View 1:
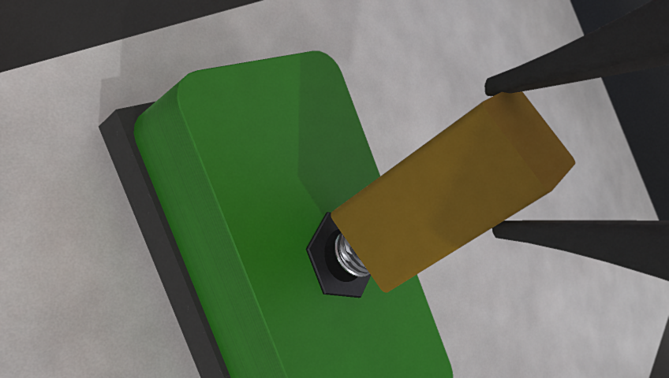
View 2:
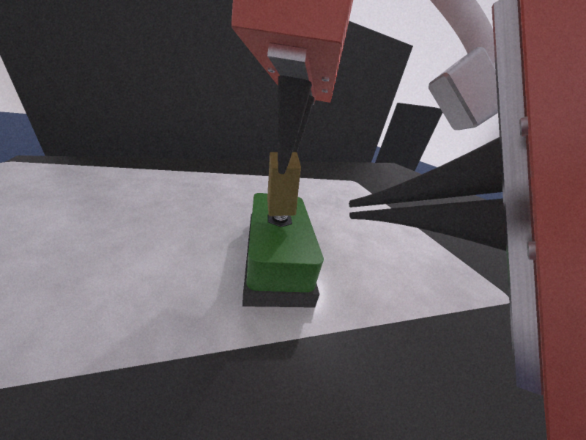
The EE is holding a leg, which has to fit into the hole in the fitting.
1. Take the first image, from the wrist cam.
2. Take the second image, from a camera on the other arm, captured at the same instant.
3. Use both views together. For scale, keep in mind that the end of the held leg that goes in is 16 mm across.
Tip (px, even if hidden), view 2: [280, 215]
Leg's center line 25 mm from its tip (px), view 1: [406, 218]
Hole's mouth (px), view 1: [345, 254]
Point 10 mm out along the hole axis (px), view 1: [366, 251]
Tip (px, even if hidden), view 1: [353, 254]
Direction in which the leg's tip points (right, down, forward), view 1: [-0.57, 0.49, 0.66]
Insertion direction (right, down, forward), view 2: [-0.14, 0.84, 0.52]
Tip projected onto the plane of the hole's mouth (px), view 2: [280, 218]
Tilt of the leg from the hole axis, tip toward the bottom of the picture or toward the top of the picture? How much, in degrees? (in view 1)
18° down
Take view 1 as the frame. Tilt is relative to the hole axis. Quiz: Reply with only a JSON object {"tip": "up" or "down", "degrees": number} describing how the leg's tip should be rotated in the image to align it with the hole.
{"tip": "up", "degrees": 18}
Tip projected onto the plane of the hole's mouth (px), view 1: [345, 255]
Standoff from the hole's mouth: 4.1 mm
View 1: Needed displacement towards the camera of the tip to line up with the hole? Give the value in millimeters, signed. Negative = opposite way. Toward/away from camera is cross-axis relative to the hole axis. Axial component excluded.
-0.1
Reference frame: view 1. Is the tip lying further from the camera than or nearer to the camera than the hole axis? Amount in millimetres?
0.1 mm nearer
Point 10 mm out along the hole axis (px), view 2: [281, 210]
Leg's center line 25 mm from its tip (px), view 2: [281, 197]
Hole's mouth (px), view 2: [279, 218]
